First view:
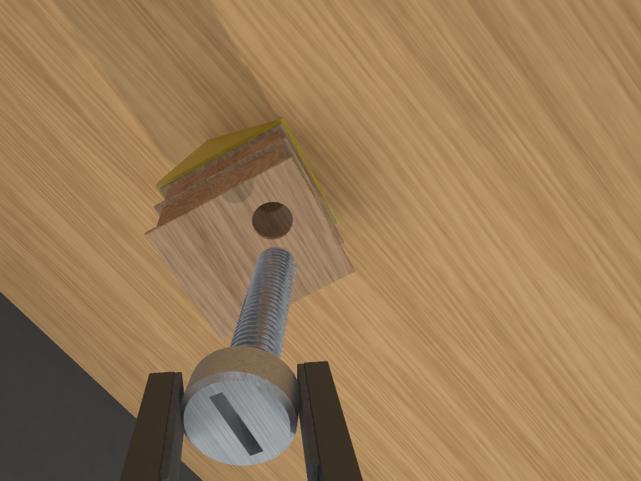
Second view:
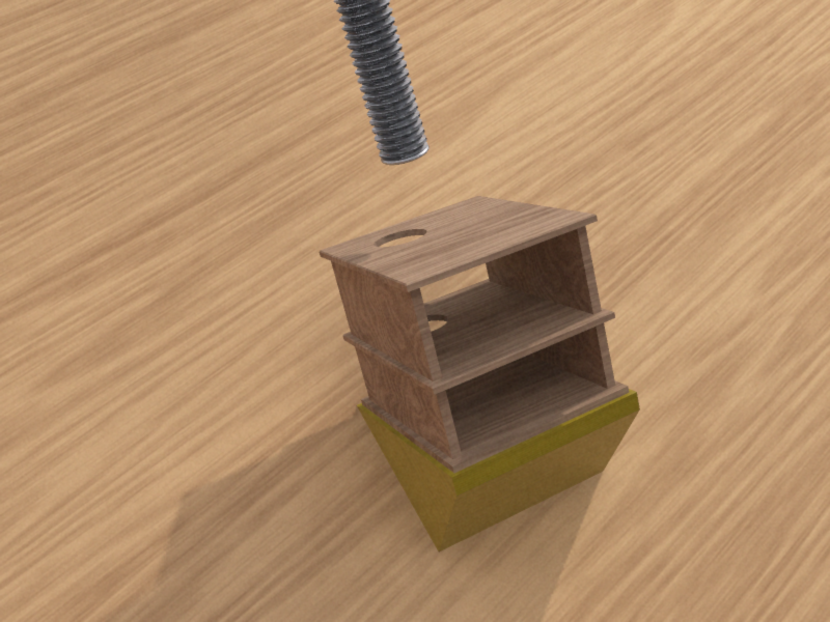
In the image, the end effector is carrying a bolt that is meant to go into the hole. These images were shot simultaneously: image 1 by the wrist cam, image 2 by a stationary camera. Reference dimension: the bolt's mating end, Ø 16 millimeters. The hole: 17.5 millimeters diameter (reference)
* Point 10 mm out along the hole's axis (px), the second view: [392, 207]
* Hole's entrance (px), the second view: [400, 237]
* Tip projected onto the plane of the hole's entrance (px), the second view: [424, 232]
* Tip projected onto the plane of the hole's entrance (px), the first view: [273, 237]
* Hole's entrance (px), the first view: [272, 220]
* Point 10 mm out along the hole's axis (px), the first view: [273, 230]
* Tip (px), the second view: [405, 155]
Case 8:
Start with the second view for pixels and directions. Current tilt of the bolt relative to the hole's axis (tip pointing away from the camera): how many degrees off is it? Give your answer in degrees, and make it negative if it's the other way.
9.7
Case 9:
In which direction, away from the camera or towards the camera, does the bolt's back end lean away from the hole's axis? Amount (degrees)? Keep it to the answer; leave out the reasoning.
Towards, 9.7 degrees
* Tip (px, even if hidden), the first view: [277, 264]
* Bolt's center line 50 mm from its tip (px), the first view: [259, 334]
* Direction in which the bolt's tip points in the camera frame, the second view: [0.25, 0.85, 0.46]
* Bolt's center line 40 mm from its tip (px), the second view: [369, 27]
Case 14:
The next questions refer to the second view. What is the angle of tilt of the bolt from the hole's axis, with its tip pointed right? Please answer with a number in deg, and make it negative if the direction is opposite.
1.9
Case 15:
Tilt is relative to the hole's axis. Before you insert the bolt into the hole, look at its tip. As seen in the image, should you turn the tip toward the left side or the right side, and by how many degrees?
The left side, 1.9 degrees
